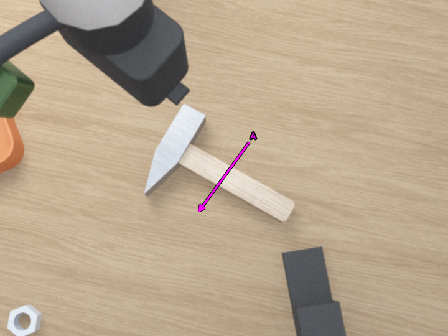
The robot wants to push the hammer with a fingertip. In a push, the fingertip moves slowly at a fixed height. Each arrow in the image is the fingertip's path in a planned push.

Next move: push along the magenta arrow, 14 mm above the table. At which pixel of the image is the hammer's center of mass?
(180, 148)

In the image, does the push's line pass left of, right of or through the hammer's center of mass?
Right of it

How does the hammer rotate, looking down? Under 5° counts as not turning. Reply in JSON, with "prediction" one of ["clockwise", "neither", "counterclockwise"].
{"prediction": "clockwise"}
